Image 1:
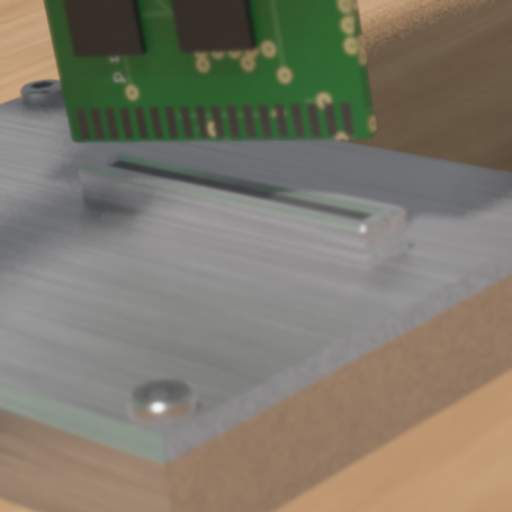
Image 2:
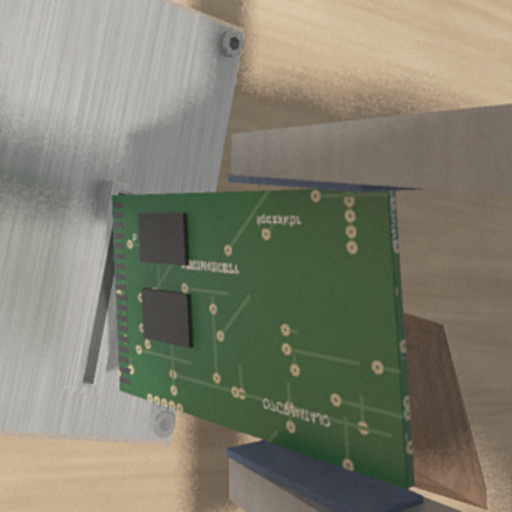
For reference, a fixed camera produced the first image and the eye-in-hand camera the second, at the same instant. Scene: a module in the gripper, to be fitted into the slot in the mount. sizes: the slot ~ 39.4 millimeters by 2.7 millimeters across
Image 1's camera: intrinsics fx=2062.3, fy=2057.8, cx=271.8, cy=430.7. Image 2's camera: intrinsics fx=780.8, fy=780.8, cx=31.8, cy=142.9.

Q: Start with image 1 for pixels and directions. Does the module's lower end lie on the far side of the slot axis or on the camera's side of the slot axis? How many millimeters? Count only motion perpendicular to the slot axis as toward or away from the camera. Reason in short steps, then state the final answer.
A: Image 1: leading end at [218, 139], slot at [233, 184]
Image 2: leading end at [118, 291], slot at [108, 288]
Let g be the gap along the axis, d the offset away from image 1's camera, and s the offset to the right in image 1
s ≈ -1.0 mm
In image 1 it looks 5.1 mm out along the axis: 0.95 g + 0.32 d = 5.1
In image 2 it looks 0.1 mm across the axis (down is positive): -0.79 d + 0.61 s = 0.1
Solving: g = 5.7 mm, d = -0.9 mm
So: 0.9 mm to the camera's side
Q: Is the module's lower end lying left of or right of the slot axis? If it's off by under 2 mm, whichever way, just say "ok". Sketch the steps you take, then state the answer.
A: Leading end at [218, 139], slot at [233, 184]
Gap along the axis ≈ 5.7 mm
Pushed straight in, it lands at [224, 188]
Its miss has a component of 9.3 px left
Scale that way ≈ 9.13 px/mm
Offset = 9.3 / 9.13 = 1.0 mm
So: ok
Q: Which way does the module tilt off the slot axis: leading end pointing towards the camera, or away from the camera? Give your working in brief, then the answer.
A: If it were straight, the module would be seen about 73° from end-on
It's seen about 76° from end-on
Its tail end leans 76 - 73 = 3° away from the camera, so its leading end points towards the camera
So: Towards
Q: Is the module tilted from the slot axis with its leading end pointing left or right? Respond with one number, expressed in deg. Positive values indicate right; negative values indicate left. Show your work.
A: Leading end at [218, 139]
10 mm back along its center line: [202, 48]
If it were straight, that would be at [208, 49]
The difference has a component of 5.5 px left
At about 9.42 px/mm, that's 5.5 / 9.42 = 0.6 mm
Its tail end leans asin(0.6 / 10) = 3° that way, so its leading end points right
So: 3
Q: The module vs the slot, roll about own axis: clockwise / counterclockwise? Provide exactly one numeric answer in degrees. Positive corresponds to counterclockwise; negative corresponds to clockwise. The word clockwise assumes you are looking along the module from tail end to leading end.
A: 13
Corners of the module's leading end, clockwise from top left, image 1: [73, 142], [81, 138], [376, 135], [369, 139]
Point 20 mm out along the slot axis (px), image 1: [212, 5]
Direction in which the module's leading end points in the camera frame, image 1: [0.16, 0.91, 0.38]
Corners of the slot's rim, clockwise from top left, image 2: [120, 192], [131, 195], [95, 384], [84, 383]
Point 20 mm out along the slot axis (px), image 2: [168, 306]
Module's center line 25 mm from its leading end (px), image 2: [203, 304]
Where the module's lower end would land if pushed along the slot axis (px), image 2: [102, 286]
